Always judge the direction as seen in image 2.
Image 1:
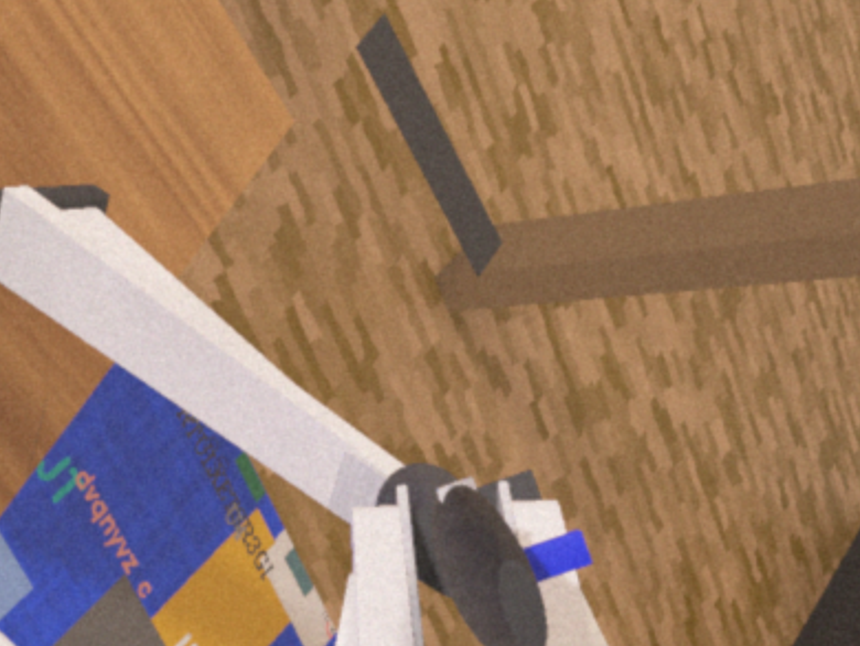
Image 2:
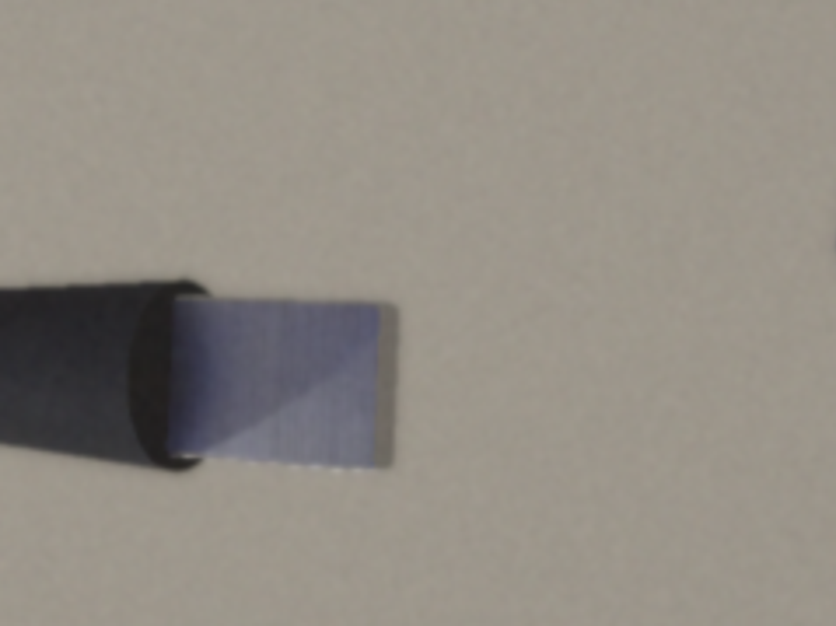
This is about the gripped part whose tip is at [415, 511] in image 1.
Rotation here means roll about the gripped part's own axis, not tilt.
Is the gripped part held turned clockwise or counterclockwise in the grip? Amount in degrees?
clockwise, 17°
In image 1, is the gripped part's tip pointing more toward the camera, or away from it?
away
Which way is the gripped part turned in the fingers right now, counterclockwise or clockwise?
clockwise
